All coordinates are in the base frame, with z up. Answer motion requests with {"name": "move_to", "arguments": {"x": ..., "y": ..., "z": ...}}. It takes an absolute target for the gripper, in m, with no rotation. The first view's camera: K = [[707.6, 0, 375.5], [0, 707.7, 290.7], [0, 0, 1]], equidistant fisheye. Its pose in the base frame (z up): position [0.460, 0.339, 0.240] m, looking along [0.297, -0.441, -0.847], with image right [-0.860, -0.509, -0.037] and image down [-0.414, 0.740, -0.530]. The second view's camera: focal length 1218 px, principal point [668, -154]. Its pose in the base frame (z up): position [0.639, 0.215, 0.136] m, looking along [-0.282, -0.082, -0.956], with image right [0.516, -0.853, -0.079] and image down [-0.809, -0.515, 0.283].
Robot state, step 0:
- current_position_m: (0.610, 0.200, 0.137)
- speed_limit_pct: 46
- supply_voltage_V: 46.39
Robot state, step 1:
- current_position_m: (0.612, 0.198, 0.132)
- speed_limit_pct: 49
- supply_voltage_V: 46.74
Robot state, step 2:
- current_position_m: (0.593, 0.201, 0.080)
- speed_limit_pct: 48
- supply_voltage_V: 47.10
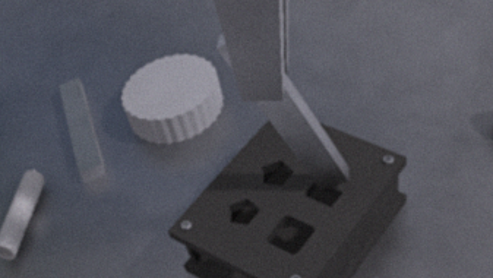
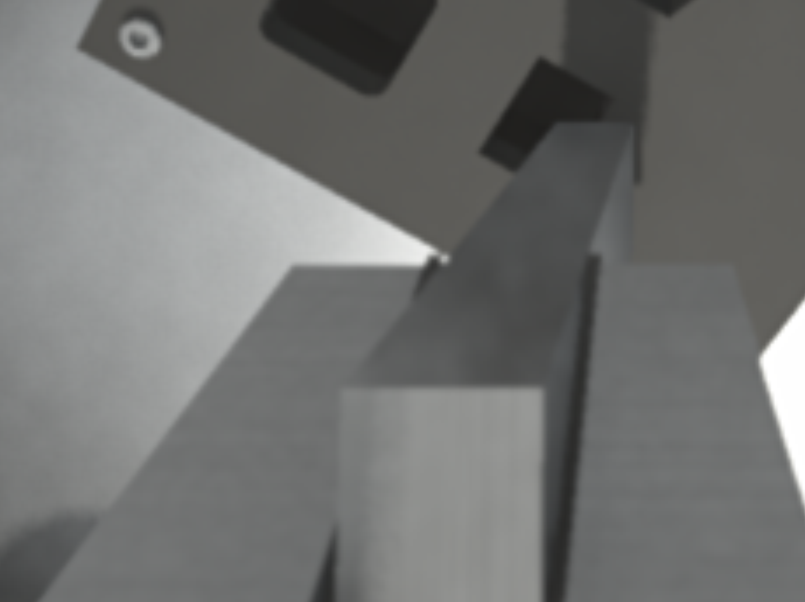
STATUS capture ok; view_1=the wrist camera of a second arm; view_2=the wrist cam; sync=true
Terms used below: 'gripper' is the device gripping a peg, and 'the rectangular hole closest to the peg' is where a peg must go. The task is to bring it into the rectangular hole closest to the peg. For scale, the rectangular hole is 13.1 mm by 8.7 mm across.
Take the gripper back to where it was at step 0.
{"name": "move_to", "arguments": {"x": 0.610, "y": 0.200, "z": 0.137}}
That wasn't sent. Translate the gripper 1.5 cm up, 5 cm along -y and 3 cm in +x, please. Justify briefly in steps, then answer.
Now at (0.593, 0.201, 0.080)
Move by (0.030, -0.050, 0.015)
x: 0.593 + 0.030 = 0.623
y: 0.201 - 0.050 = 0.151
z: 0.080 + 0.015 = 0.095
Final answer: {"name": "move_to", "arguments": {"x": 0.623, "y": 0.151, "z": 0.095}}
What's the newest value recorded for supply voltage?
47.10 V
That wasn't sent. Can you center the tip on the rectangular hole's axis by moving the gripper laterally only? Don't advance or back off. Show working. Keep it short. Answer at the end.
Now at (0.593, 0.201, 0.080)
Move by (0.001, 0.007, 0.000)
x: 0.593 + 0.001 = 0.594
y: 0.201 + 0.007 = 0.208
z: 0.080 + 0.000 = 0.080
Final answer: {"name": "move_to", "arguments": {"x": 0.594, "y": 0.208, "z": 0.080}}
